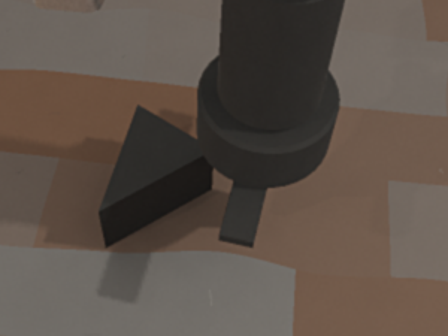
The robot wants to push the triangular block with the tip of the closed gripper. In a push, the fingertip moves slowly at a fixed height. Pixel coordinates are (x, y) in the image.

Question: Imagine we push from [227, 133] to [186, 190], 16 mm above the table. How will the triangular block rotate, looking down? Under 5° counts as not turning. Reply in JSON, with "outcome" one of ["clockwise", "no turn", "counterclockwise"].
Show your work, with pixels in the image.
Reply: In the image, it goes mostly down.
The center of mass is at [152, 174].
The push's line passes right of the center of mass.
Pushing down, right of the center of mass, turns it clockwise.
Answer: {"outcome": "clockwise"}
